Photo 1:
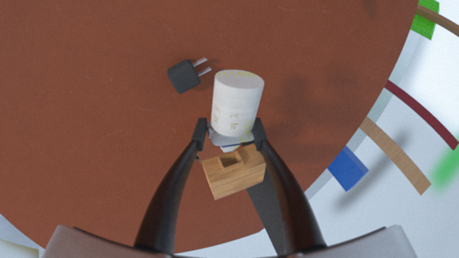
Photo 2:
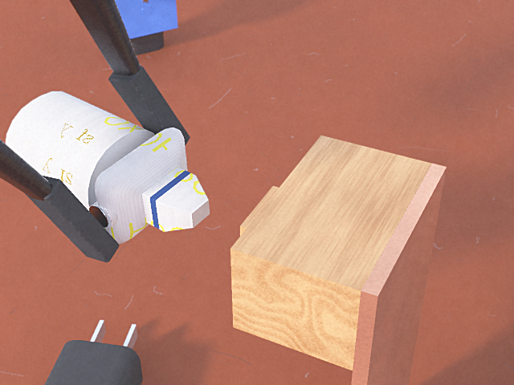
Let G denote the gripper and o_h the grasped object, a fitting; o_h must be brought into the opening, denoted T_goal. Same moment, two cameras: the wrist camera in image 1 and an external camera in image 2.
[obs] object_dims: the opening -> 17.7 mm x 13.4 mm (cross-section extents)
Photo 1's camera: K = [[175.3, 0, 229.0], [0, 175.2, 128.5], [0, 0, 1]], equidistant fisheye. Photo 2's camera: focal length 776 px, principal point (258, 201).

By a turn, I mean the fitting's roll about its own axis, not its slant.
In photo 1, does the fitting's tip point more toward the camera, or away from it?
Away
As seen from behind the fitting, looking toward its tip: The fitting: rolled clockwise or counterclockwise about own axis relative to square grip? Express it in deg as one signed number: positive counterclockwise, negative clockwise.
18.5
